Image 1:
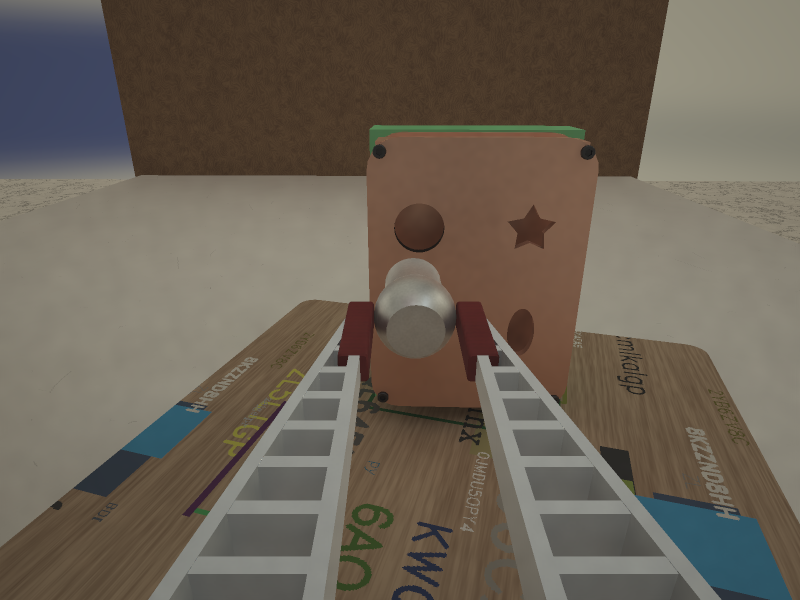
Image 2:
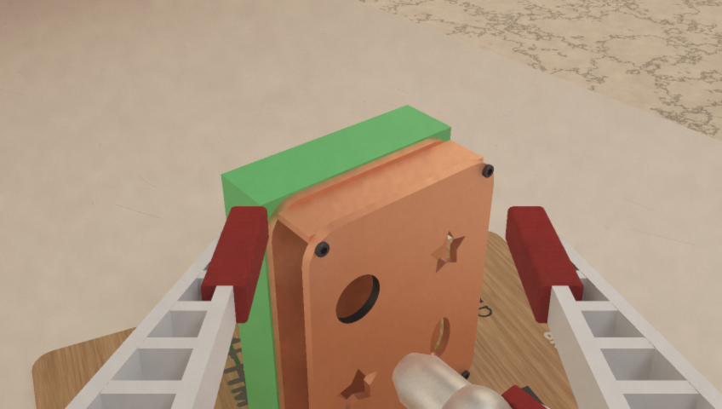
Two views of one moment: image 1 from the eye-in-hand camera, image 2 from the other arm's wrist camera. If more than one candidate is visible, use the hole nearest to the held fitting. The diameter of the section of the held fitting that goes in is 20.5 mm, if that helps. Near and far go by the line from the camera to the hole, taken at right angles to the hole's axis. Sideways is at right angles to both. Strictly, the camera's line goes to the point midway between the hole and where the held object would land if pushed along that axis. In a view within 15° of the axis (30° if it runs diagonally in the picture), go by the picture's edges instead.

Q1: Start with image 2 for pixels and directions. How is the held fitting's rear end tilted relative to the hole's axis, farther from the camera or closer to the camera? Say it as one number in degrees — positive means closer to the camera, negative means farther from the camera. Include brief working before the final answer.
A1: Tip at [405, 367]
20 mm back along its center line: [446, 401]
If it were straight, that would be at [444, 401]
The difference has a component of 1.4 px farther from the camera
At about 1.33 px/mm, that's 1.4 / 1.33 = 1.1 mm
Its rear end leans asin(1.1 / 20) = 3° that way, so its tip points closer to the camera
Answer: -3

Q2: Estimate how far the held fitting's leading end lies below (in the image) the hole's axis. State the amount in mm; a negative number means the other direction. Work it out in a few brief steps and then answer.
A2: Tip at [405, 367], hole at [358, 299]
Gap along the axis ≈ 29.8 mm
Pushed straight in, it lands at [353, 323]
Its miss has a component of 21.9 px down in the image
Scale that way ≈ 2.65 px/mm
Offset = 21.9 / 2.65 = 8.3 mm
Answer: 8.3

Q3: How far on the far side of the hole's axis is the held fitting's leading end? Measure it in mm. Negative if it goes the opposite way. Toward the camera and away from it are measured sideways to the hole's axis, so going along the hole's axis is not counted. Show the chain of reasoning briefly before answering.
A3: Image 2: tip at [405, 367], hole at [358, 299]
Image 1: tip at [412, 276], hole at [419, 228]
Let g be the gap along the axis, d the offset away from image 2's camera, and s the offset downward in image 2
s ≈ 8.3 mm
In image 2 it looks 28.5 mm out along the axis: 0.81 g + 0.59 d - 0.01 s = 28.5
In image 1 it looks 18.1 mm out along the axis: 0.25 g + 0.8 d + 0.54 s = 18.1
Solving: g = 29.6 mm, d = 7.8 mm
Answer: 7.8

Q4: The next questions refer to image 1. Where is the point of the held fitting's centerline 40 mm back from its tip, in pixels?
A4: [415, 325]

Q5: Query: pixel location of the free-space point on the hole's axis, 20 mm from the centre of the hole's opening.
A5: [419, 241]

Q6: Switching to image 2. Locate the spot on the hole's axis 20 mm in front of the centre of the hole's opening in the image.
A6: [393, 327]

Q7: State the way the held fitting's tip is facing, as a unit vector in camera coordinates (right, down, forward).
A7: [-0.66, -0.45, 0.60]

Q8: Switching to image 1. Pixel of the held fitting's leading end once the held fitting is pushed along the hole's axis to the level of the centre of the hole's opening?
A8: [413, 253]
